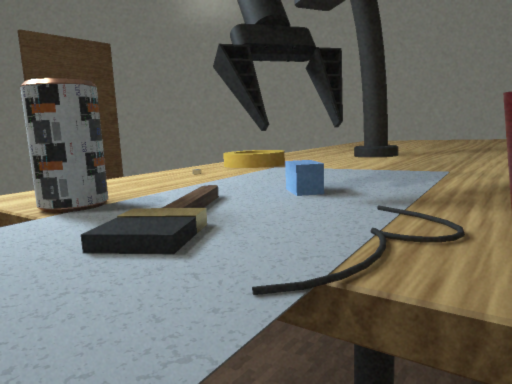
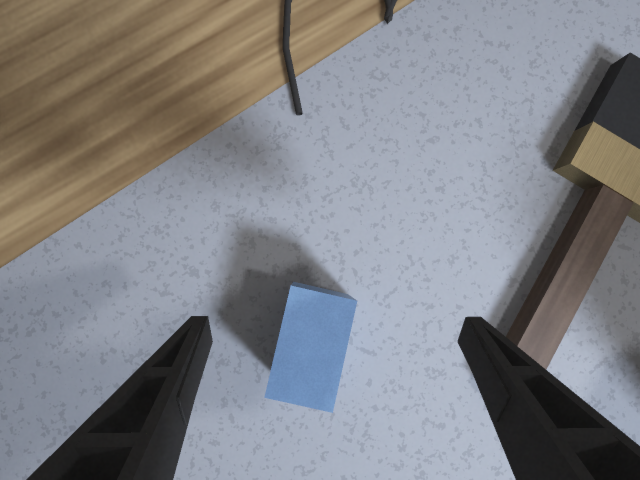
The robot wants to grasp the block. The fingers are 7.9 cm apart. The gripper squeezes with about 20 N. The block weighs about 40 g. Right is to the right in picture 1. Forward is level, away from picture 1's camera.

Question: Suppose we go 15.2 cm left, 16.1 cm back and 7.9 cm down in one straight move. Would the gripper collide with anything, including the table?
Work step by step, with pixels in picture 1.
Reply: Path of the gripper's tip: (303, 126) to (102, 258)
Height above the table: 7.1 cm to -0.8 cm
After 16.3 cm, a finger hits the paintbrush at (129, 213).
Answer: Yes.
